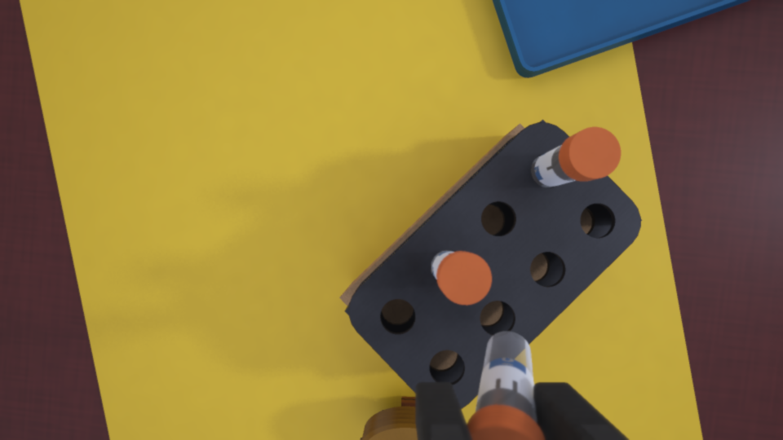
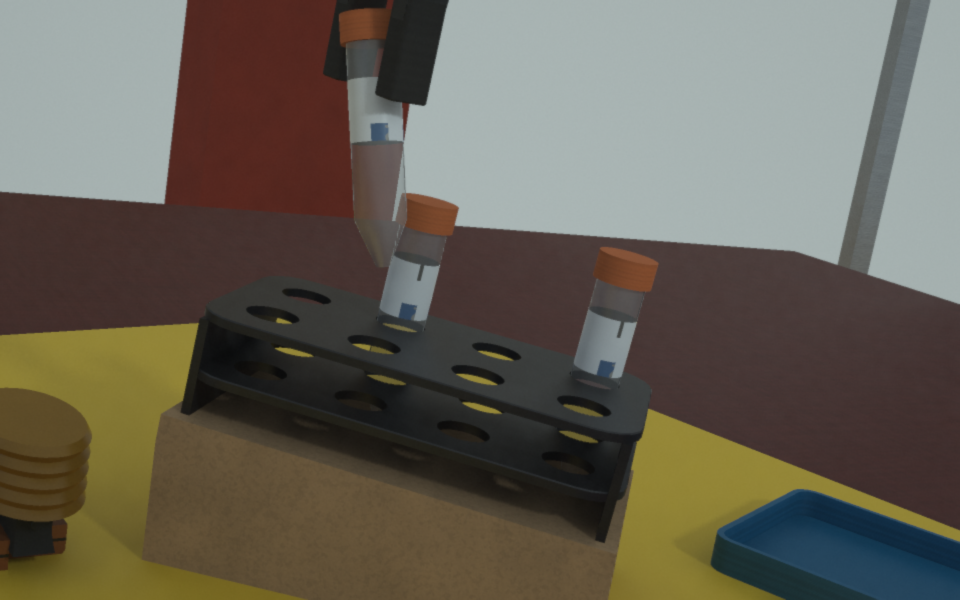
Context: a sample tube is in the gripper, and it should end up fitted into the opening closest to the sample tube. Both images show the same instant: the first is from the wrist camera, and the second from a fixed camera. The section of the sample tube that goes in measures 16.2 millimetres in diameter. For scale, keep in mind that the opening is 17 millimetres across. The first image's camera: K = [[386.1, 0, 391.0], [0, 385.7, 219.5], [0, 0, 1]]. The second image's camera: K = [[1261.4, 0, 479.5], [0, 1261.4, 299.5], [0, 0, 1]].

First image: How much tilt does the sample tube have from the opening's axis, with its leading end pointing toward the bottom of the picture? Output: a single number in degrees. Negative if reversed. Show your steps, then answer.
Leading end at (509,336)
50 mm back along its center line: (506,402)
If it were straight, that would be at (562,384)
The difference has a component of 22.0 px toward the bottom of the picture
At about 3.49 px/mm, that's 22.0 / 3.49 = 6.3 mm
Its back end leans asin(6.3 / 50) = 7° that way, so its leading end points toward the top of the picture
Answer: -7

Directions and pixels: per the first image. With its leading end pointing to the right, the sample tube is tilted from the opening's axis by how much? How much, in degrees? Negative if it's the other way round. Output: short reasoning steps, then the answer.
Leading end at (509,336)
50 mm back along its center line: (506,402)
If it were straight, that would be at (562,384)
The difference has a component of 52.8 px to the left
At about 3.45 px/mm, that's 52.8 / 3.45 = 15.3 mm
Its back end leans asin(15.3 / 50) = 18° that way, so its leading end points to the right
Answer: 18

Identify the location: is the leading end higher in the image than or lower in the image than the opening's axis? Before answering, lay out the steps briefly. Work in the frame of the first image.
Leading end at (509,336), opening at (497,318)
Gap along the axis ≈ 24.3 mm
Pushed straight in, it lands at (493,322)
Its miss has a component of 4.4 px toward the bottom of the picture
Scale that way ≈ 2.1 px/mm
Offset = 4.4 / 2.1 = 2.1 mm
Answer: lower

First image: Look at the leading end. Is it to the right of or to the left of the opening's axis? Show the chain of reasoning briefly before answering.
Leading end at (509,336), opening at (497,318)
Gap along the axis ≈ 24.3 mm
Pushed straight in, it lands at (493,322)
Its miss has a component of 4.1 px to the left
Scale that way ≈ 2.09 px/mm
Offset = 4.1 / 2.09 = 2.0 mm
Answer: left
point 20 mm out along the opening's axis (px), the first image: (510,329)
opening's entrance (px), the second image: (374,344)
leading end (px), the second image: (382,267)
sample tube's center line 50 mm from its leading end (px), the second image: (375,103)
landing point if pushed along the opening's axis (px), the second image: (365,341)

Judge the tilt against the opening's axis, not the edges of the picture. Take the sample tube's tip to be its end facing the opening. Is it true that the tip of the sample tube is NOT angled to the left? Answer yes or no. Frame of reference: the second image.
yes
